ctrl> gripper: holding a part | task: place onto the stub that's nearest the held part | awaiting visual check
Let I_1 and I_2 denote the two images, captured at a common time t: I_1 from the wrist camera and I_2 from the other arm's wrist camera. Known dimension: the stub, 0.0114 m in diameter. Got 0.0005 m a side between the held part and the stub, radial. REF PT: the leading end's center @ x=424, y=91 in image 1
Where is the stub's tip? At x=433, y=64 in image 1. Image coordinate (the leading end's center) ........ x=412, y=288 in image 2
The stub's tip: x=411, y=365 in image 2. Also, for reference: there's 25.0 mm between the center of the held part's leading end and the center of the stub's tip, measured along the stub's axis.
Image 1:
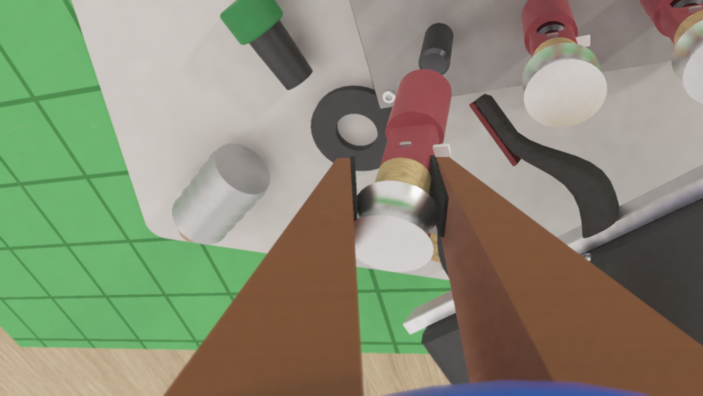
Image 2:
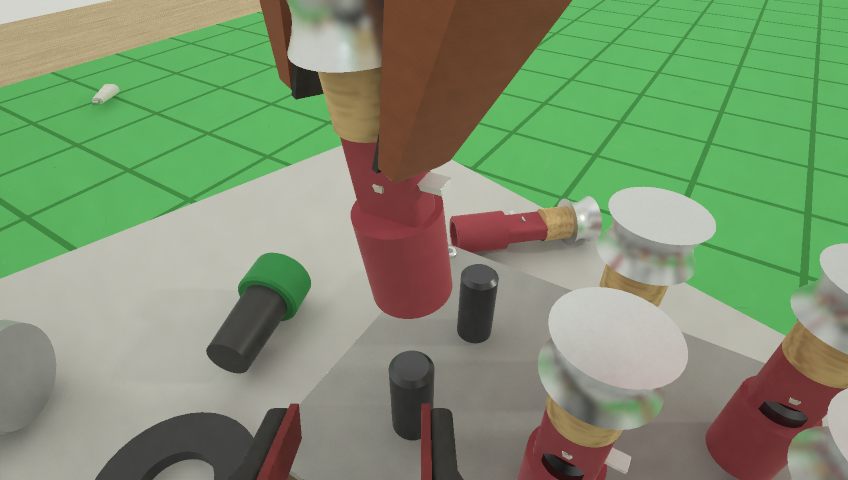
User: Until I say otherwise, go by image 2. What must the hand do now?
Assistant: Swing the part's back end 7° right and 3° away from the camera, pivoting on its leading end. Shift the part 1 mm left and 2 mm toward the camera. Then guide it straight on.
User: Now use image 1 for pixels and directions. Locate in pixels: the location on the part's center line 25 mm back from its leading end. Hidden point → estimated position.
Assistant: x=413, y=141
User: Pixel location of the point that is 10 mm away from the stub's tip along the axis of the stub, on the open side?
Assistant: x=431, y=76
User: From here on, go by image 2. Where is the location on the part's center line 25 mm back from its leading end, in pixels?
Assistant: x=394, y=196
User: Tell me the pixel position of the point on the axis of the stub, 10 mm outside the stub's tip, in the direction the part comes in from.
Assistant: x=410, y=339
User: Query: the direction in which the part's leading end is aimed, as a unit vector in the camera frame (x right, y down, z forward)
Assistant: [0.12, 0.72, 0.68]
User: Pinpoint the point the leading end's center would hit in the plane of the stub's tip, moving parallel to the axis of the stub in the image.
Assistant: x=413, y=358
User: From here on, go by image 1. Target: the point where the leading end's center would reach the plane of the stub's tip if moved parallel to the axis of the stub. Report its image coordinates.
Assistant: x=431, y=59
